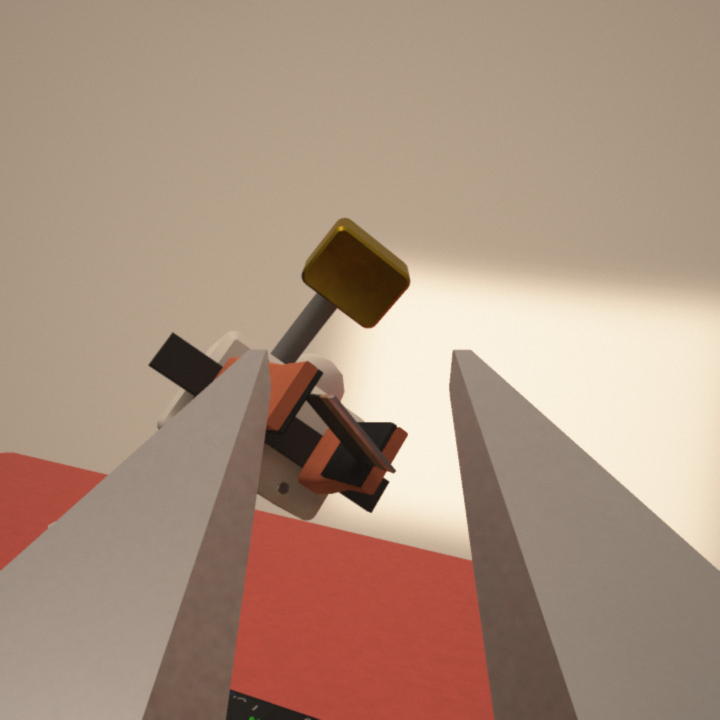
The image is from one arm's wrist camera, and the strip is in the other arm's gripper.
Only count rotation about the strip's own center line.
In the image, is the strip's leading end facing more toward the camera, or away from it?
Toward

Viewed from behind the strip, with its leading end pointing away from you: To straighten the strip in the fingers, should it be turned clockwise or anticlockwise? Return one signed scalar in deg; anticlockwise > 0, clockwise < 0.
-15
